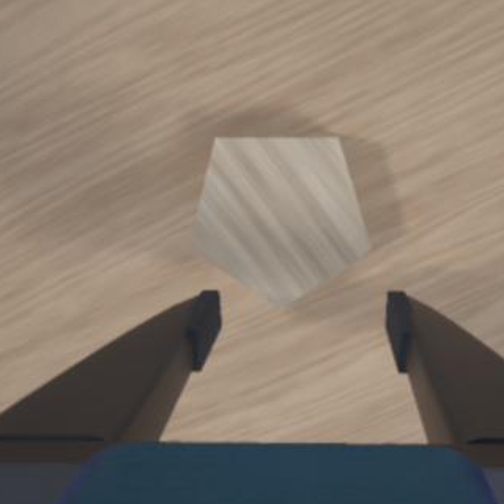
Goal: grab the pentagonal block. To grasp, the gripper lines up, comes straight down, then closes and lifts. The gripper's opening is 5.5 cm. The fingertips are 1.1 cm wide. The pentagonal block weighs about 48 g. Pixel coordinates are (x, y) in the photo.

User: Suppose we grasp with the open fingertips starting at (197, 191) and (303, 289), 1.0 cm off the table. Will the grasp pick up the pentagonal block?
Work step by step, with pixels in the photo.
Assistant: Way in: clear.
The fingers overlap it by 2.3 cm from their tips.
Width at the pads: 4.5 cm
Once gripped, the pads press on it about 20° from head-on.
Weight: about 48 g
Center of mass: (283, 208), 2.1 cm horizontally from the middle of where it's gripped
The pads can hold that.
Answer: Yes.
